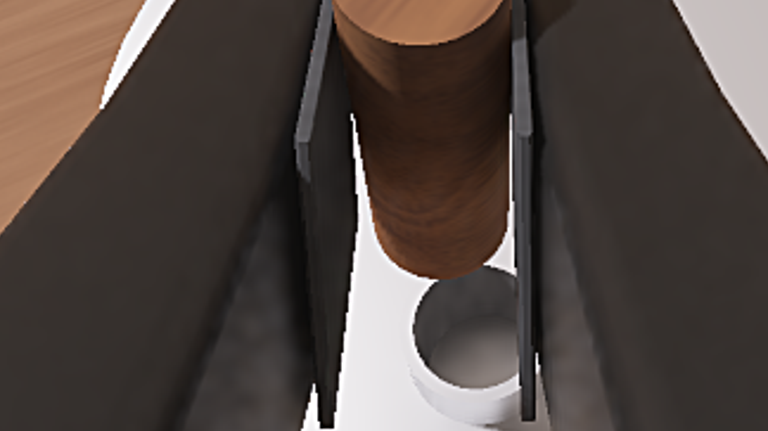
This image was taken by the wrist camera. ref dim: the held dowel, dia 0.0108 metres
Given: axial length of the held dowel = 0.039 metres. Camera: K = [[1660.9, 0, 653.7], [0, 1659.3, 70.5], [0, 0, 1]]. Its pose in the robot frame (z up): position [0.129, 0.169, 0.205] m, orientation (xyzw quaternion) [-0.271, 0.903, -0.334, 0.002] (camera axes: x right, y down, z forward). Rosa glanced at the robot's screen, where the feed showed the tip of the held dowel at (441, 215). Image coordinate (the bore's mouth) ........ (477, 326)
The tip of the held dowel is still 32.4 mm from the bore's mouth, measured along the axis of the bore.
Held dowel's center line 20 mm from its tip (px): (432, 107)
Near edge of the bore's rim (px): (491, 387)
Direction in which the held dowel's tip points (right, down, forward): [-0.08, 0.45, 0.89]
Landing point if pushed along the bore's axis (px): (467, 325)

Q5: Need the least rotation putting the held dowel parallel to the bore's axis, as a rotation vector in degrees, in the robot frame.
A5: [-4, 1, 0]

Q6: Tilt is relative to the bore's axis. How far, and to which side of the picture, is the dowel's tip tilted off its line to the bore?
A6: 3° to the left

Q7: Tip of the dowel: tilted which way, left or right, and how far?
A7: 3° to the left

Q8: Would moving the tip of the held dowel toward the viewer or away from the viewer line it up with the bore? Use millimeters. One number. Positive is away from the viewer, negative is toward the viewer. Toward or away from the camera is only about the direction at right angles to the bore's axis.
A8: -0.2

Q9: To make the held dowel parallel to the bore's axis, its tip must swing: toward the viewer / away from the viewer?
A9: Away

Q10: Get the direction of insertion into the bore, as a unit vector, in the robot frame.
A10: [0.00, -0.27, -0.96]

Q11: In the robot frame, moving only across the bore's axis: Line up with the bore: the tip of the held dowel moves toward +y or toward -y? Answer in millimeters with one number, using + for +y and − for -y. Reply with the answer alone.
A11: -0.5

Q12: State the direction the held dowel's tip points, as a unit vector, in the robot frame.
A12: [0.01, -0.21, -0.98]
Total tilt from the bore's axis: 4 deg
